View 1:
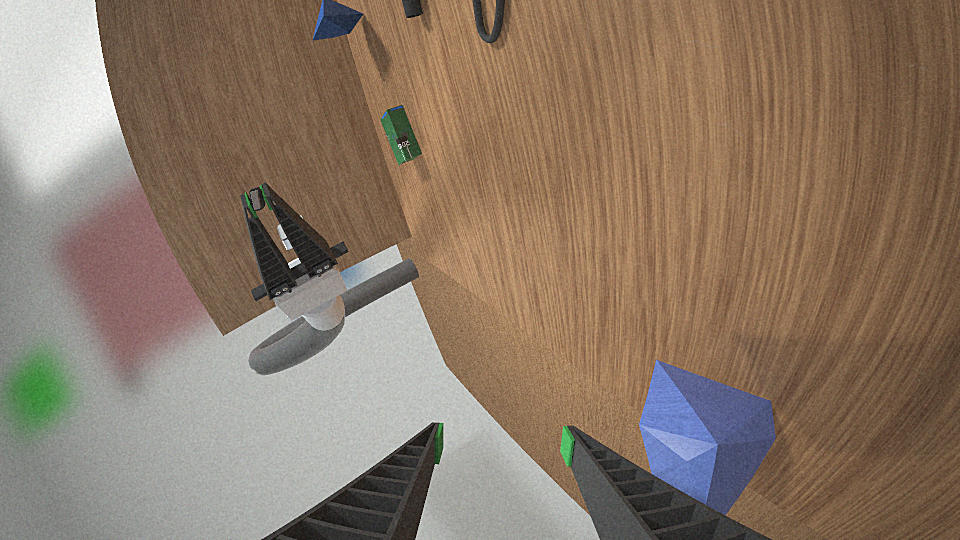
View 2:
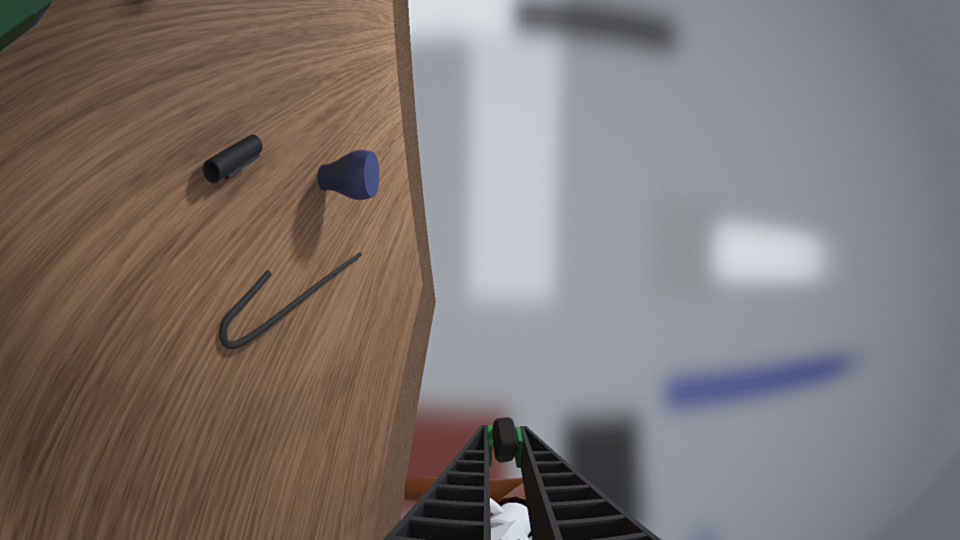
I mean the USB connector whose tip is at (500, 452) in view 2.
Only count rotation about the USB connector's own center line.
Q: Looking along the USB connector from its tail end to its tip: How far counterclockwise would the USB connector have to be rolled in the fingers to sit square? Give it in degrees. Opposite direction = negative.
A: -10
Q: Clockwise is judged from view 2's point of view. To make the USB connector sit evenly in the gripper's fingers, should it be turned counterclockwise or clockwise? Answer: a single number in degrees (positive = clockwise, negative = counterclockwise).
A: 10
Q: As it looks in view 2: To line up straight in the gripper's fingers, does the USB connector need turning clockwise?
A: yes
